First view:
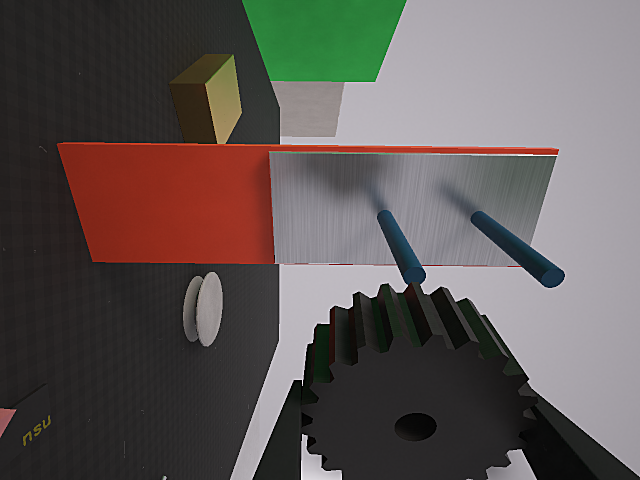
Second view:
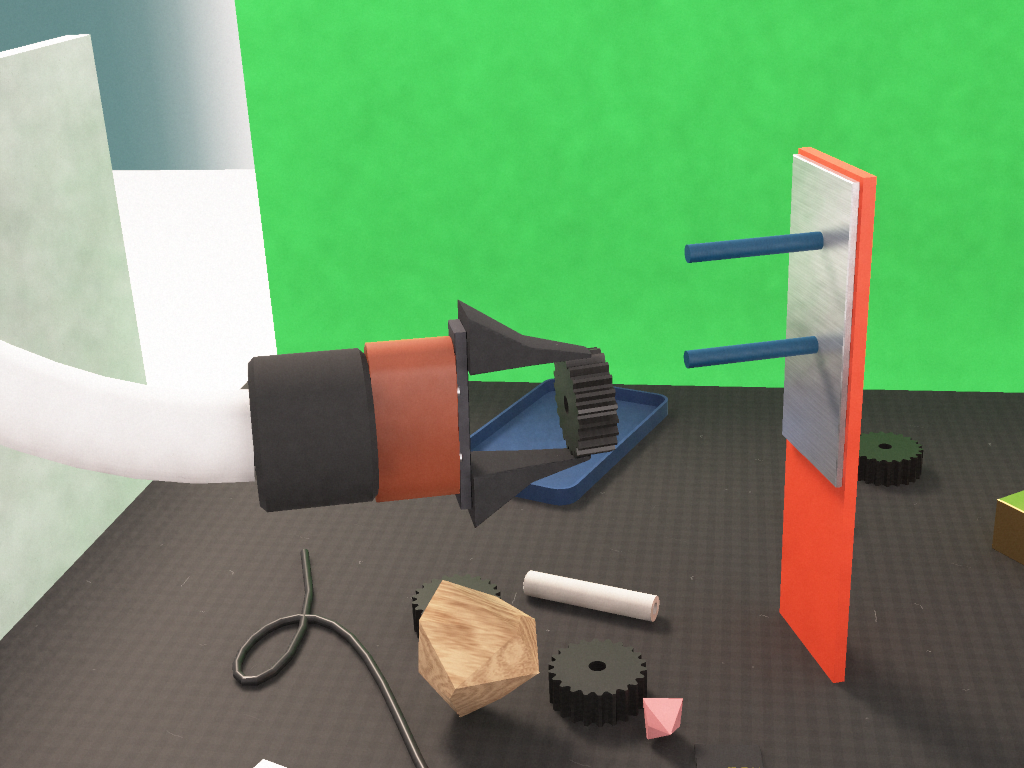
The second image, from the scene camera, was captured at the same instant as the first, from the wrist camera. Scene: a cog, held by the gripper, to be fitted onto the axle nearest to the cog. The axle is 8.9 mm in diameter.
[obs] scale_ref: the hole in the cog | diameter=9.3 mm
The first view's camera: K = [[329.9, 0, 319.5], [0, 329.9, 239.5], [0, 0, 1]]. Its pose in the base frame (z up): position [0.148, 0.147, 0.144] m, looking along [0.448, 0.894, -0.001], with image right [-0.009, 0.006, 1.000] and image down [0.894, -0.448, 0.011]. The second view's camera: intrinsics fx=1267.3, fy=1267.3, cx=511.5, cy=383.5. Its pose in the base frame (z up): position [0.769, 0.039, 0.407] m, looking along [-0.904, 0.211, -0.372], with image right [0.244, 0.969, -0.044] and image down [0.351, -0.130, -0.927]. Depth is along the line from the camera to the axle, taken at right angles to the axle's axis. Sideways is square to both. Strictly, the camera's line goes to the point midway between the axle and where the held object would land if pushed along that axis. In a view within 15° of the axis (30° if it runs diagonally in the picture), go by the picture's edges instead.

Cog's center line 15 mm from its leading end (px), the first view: [411, 410]
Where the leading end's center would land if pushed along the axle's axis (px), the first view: [376, 281]
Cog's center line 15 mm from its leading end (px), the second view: [574, 403]

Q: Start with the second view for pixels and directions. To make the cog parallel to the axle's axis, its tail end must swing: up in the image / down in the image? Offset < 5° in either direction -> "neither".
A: neither

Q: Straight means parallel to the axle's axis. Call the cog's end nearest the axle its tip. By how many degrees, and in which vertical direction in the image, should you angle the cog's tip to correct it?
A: 2° down
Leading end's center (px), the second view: [604, 399]

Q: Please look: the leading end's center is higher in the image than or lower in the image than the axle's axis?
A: Lower

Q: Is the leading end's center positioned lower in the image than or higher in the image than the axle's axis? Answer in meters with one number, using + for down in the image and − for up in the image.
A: 0.015
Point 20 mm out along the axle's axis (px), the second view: [647, 364]
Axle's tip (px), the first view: [414, 276]
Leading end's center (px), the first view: [399, 362]

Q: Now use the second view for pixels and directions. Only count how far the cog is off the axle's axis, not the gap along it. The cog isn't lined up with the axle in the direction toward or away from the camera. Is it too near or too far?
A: Too far

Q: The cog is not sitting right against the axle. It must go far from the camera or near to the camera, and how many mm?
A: Near to the camera, by 4 mm.
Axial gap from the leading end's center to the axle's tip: 0.043 m
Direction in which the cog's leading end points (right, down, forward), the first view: [0.04, -0.41, 0.91]
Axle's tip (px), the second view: [686, 359]
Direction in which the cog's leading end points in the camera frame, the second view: [0.98, -0.14, 0.16]
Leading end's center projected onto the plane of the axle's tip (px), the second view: [687, 389]
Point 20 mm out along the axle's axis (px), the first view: [429, 306]
